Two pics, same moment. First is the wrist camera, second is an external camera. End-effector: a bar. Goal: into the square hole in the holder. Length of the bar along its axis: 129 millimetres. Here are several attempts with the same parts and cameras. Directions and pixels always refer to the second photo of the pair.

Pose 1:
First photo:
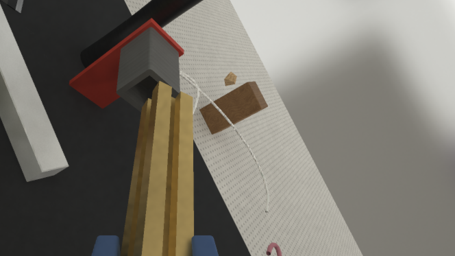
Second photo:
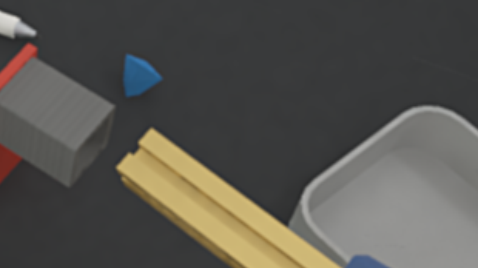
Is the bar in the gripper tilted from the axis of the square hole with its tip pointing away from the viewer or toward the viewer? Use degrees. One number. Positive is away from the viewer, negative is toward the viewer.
7
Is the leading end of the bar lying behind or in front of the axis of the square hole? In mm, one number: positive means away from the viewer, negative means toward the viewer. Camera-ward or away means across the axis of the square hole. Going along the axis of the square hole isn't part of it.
-16.8
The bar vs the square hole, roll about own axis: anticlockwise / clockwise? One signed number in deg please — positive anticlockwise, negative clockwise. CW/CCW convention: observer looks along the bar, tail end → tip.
21
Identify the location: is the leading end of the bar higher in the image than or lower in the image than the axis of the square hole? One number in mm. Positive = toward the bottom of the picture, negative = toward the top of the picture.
-6.2
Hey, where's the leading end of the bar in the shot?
[137, 157]

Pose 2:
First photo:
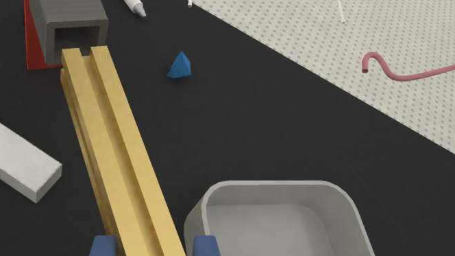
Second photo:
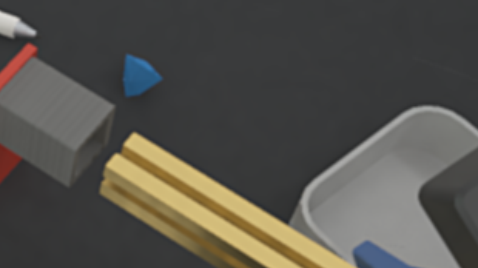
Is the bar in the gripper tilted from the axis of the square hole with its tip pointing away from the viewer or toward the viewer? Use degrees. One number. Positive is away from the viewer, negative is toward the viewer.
0
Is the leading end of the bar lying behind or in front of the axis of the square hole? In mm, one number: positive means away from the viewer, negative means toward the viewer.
0.2
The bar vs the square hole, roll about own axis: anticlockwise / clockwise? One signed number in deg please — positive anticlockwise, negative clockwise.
0
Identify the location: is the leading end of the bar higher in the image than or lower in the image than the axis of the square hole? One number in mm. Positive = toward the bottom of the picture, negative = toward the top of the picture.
0.1
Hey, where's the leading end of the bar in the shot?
[116, 163]

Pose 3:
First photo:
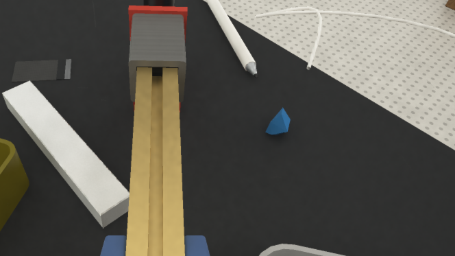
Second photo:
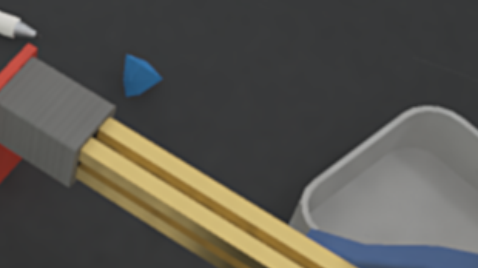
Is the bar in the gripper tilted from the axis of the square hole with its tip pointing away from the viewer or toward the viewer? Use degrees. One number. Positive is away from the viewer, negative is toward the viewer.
0
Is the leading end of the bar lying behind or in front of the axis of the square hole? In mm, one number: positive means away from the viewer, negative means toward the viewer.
0.0
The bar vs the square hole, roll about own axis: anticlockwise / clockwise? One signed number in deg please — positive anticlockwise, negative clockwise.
0
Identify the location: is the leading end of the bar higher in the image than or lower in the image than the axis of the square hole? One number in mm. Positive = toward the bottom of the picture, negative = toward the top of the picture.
0.0
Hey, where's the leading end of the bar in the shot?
[92, 147]

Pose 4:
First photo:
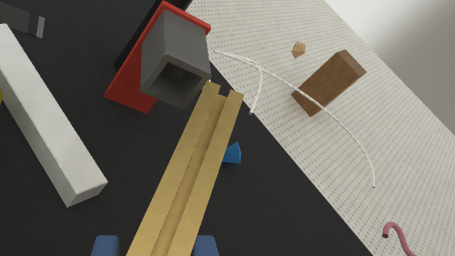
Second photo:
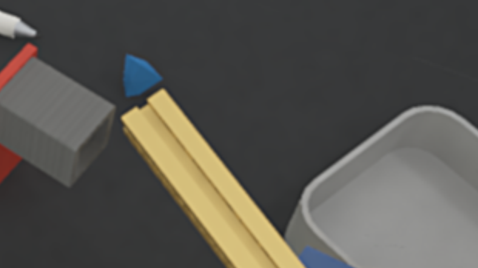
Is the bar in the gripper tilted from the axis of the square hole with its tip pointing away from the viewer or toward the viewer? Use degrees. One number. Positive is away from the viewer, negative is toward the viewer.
6
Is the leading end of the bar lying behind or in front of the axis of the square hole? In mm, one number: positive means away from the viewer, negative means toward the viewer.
6.7
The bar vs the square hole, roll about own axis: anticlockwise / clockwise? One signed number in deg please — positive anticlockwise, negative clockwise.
20
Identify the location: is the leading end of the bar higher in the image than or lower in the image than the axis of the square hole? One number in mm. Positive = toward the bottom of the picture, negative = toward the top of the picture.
-22.8
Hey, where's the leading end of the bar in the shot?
[143, 111]
